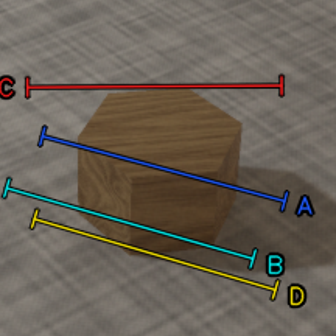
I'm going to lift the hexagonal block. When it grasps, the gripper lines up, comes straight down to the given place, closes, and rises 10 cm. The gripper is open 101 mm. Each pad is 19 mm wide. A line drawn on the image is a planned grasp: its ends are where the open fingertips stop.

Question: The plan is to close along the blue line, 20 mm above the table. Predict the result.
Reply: It's held firmly, and lifts cleanly.
